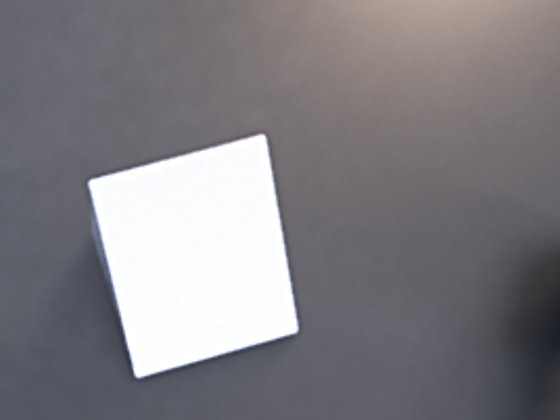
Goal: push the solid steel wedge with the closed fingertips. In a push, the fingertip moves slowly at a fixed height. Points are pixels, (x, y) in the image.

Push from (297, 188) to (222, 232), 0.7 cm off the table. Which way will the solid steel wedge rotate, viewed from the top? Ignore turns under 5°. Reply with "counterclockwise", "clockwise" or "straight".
straight
